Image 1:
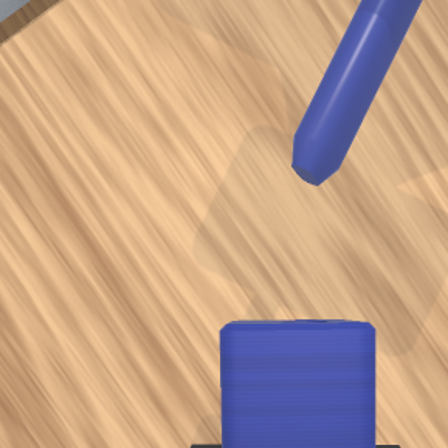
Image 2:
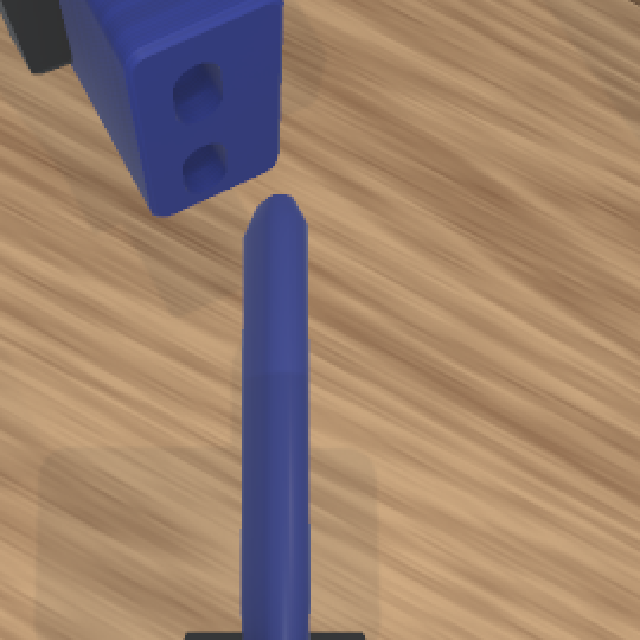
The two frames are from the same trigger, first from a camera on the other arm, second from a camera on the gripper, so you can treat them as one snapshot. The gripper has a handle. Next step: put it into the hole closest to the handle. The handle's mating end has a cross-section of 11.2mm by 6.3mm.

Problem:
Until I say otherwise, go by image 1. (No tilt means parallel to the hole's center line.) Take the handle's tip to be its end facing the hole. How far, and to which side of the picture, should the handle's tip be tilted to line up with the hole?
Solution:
27° to the right
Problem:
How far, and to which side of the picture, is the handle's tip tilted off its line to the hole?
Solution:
27° to the left
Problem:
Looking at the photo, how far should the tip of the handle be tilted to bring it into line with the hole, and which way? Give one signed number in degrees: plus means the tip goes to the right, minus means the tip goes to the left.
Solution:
27°
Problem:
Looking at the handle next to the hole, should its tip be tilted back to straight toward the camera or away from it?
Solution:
Its tip should be tilted back away from the camera.
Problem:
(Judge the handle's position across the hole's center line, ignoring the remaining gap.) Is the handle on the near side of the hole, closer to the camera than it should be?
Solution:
Yes
